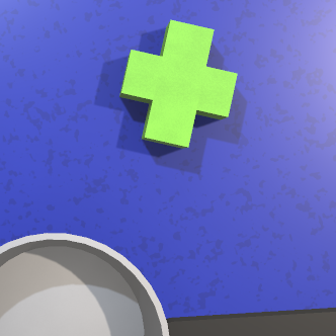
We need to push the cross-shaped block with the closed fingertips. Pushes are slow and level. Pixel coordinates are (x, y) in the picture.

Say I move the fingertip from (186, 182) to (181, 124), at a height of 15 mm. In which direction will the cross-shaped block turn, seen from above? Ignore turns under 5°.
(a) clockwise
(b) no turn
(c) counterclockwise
b

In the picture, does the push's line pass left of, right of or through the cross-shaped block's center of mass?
Through it

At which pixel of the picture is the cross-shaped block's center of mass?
(176, 85)

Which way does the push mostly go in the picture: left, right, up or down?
up
